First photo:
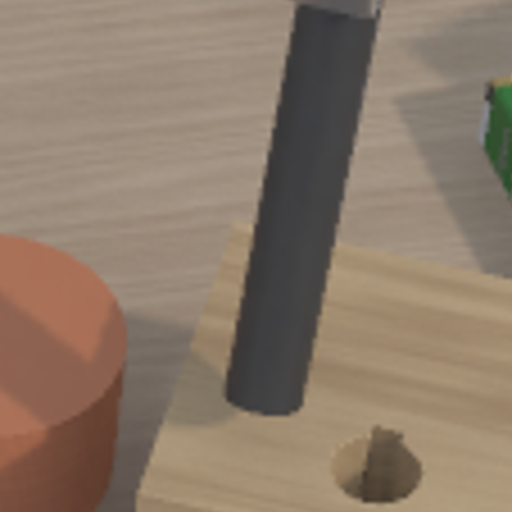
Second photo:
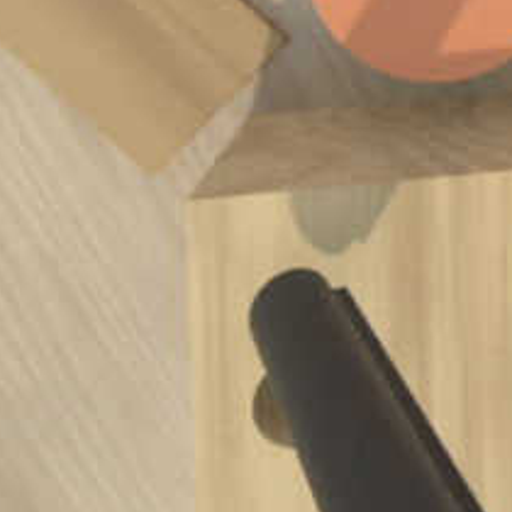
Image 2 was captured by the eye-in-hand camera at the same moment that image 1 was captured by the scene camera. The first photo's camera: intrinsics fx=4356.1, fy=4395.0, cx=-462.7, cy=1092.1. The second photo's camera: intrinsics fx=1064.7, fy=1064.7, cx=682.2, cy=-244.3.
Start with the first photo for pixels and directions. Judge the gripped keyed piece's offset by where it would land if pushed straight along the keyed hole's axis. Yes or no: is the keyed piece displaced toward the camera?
No
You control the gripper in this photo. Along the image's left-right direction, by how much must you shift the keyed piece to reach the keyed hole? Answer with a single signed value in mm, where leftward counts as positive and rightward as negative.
-16 mm
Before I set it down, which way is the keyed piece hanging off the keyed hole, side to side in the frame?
Left
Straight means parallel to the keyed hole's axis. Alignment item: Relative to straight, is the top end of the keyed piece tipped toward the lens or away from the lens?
The top end is tipped 21° away from the lens.
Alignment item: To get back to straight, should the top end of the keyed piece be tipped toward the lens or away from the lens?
The top end should be tipped 21° toward the lens.
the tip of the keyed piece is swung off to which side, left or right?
left
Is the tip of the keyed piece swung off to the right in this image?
No.
